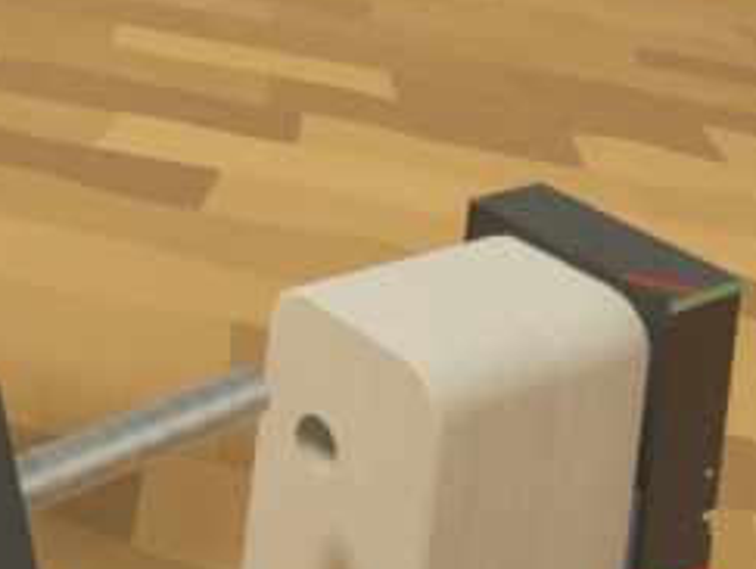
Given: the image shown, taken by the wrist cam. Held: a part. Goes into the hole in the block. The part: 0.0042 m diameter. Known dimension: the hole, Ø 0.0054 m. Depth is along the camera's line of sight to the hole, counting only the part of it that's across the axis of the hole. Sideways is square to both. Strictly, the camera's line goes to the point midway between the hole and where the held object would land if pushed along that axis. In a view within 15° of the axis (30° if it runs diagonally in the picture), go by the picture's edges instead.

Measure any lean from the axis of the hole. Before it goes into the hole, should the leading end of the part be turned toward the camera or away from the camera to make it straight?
away
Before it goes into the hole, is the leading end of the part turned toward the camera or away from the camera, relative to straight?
toward
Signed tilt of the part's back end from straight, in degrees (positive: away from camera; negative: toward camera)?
+3°
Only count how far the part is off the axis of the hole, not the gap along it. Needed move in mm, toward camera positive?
-7.1 mm
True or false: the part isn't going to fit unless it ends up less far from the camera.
False
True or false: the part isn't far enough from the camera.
True
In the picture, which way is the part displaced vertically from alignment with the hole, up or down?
Up
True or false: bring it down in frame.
True
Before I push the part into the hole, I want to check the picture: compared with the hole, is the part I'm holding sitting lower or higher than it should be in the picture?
higher
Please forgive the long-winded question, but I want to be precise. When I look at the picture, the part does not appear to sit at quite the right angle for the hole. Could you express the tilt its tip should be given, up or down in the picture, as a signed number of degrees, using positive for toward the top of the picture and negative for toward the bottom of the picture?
-3°
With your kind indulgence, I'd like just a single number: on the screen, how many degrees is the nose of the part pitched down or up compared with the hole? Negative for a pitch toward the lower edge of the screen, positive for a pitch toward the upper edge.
+3°
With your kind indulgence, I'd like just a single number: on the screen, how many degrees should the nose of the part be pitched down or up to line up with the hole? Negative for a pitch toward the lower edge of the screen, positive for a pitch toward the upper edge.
-3°
